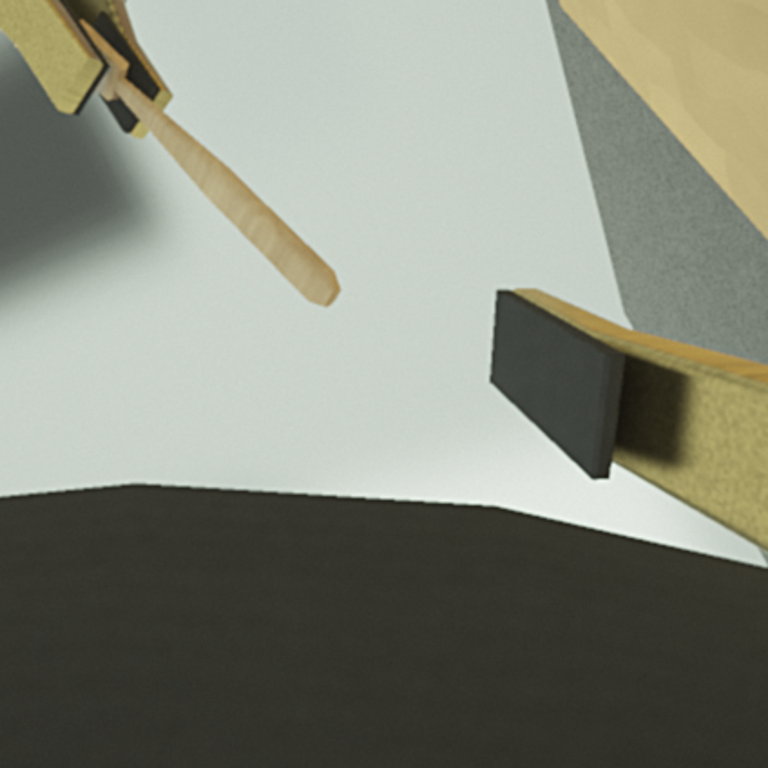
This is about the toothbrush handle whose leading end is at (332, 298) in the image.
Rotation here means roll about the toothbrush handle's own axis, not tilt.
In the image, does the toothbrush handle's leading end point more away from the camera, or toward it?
Toward

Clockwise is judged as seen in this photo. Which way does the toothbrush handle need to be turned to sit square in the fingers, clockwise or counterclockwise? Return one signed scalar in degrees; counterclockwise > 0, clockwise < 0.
-18
